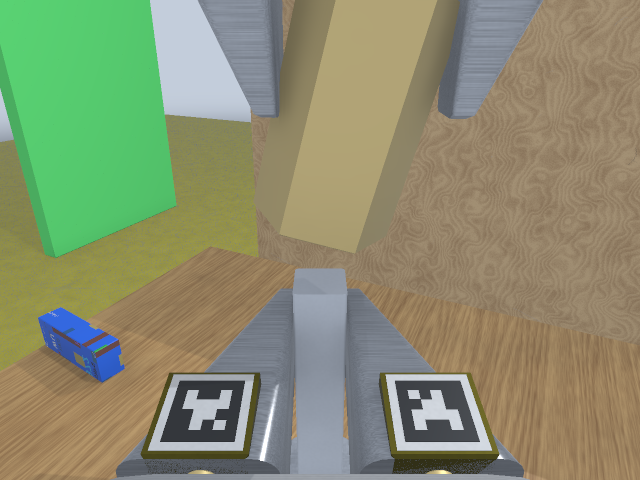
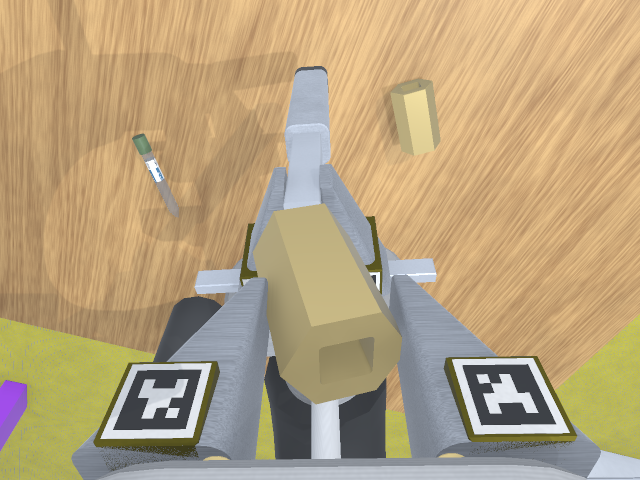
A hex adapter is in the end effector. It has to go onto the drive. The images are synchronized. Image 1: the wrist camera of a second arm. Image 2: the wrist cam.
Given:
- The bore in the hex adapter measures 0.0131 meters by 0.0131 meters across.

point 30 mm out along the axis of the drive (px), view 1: (319, 158)
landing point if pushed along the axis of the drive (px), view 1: (319, 280)
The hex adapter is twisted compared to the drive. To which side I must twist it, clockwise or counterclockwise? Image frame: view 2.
Counterclockwise
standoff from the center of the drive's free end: 15.7 mm
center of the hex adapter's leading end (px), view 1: (319, 220)
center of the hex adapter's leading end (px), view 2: (301, 243)
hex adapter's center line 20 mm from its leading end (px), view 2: (316, 282)
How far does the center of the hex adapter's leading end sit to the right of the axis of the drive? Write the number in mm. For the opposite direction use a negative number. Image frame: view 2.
0.0
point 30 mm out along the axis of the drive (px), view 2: (299, 272)
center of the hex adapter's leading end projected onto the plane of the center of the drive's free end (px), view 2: (303, 217)
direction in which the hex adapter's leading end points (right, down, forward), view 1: [-0.25, 0.88, 0.40]
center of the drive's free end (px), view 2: (303, 217)
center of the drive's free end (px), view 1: (319, 280)
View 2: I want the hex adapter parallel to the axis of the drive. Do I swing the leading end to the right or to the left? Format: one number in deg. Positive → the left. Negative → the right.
-14
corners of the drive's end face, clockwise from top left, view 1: (295, 268), (344, 268), (347, 294), (292, 294)
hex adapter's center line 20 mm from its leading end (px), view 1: (343, 135)
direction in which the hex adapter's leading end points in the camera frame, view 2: [-0.25, -0.55, 0.80]
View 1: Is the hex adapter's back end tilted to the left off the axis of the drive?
no
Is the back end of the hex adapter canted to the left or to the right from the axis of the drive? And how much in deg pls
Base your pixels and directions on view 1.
14° right
